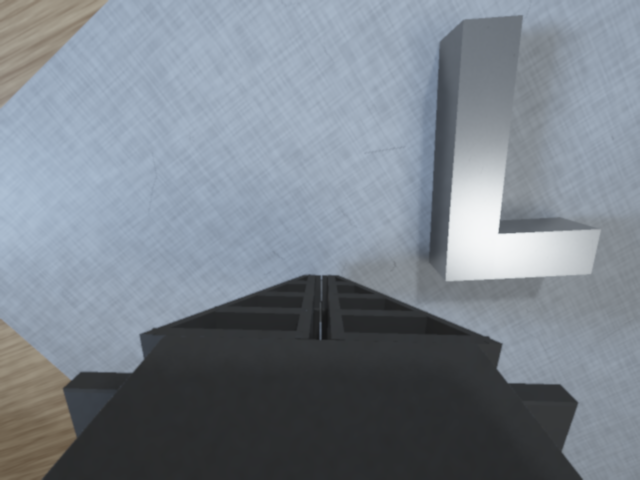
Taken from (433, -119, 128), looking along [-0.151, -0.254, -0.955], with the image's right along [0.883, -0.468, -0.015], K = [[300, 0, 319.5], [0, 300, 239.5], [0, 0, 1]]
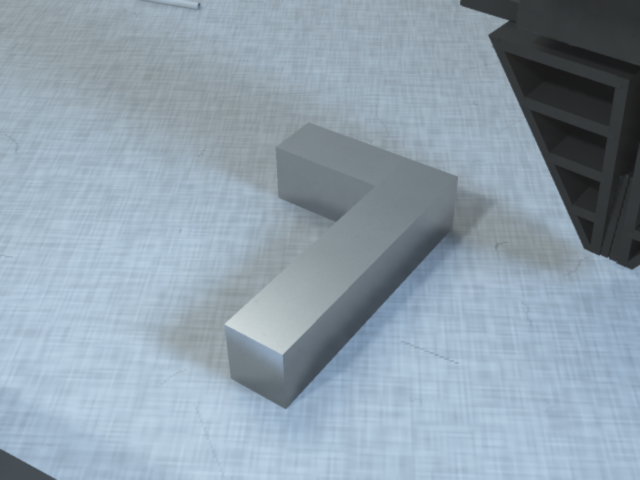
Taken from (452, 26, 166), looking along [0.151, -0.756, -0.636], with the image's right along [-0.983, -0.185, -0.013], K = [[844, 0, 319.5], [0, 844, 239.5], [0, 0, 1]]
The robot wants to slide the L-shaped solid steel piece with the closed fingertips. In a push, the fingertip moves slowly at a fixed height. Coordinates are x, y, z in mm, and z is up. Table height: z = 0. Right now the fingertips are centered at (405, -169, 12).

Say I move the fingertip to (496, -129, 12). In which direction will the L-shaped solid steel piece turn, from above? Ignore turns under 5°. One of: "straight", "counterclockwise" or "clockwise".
clockwise

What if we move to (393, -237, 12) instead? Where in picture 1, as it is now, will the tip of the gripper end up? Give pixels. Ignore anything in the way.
(363, 411)

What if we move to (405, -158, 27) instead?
(307, 283)
